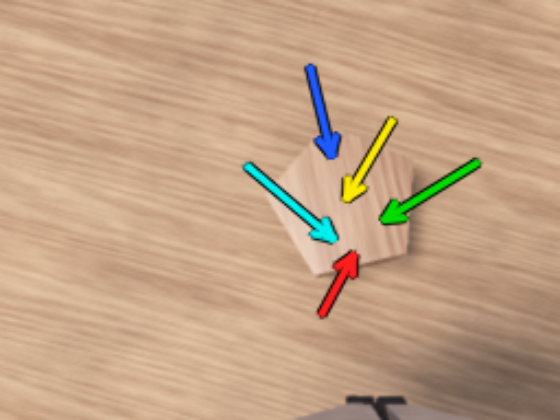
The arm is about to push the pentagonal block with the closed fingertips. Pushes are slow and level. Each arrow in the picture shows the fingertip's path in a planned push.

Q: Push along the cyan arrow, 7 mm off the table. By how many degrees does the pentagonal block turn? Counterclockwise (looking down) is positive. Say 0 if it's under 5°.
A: 50
